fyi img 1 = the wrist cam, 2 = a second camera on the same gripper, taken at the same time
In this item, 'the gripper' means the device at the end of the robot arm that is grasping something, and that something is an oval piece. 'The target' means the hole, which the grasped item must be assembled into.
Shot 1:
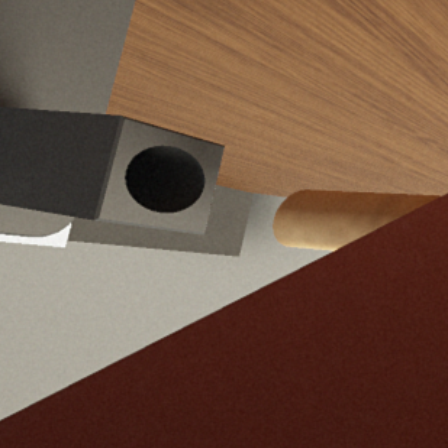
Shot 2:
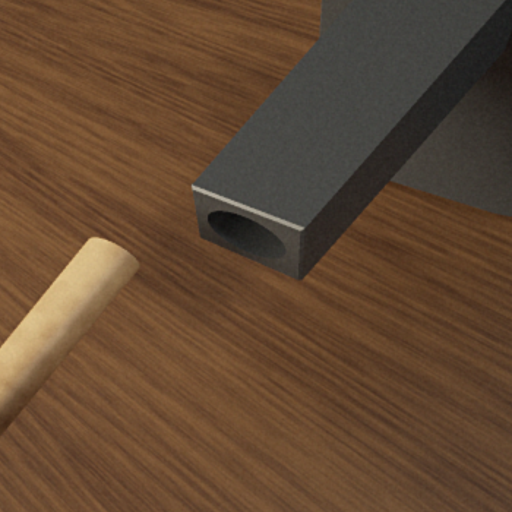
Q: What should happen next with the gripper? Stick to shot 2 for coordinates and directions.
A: Swing the oval piece's rear end 3° toward the viewer, pivoting on its leading end. Twist it 30° clockwise, as seen from its rear end. Move the oval piece 14 mm to the right and 4 mm toward the viewer. Then guide it straight in.
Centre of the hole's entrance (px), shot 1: [167, 179]
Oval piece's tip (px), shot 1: [300, 217]
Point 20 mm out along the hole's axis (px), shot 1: [266, 191]
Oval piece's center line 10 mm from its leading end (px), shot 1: [349, 221]
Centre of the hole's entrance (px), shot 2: [245, 234]
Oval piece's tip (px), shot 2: [113, 253]
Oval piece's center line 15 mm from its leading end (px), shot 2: [57, 321]
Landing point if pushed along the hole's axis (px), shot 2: [165, 194]
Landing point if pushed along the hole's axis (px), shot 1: [238, 209]
